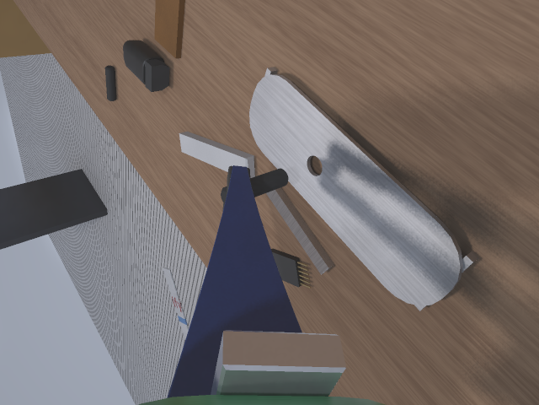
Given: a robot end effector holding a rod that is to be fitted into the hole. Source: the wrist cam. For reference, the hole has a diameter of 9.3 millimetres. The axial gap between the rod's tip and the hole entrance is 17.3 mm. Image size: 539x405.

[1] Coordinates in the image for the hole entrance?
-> [314, 165]
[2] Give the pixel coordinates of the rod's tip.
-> [283, 176]
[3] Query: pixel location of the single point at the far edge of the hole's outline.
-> [307, 168]
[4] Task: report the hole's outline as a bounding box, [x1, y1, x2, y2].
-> [307, 155, 322, 176]
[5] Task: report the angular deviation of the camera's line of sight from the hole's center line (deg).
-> 48 degrees
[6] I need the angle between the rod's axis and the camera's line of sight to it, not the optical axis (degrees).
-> 52 degrees
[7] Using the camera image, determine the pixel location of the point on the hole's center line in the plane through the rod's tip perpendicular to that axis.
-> [285, 176]
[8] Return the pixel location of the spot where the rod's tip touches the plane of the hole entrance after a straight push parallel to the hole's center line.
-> [313, 166]
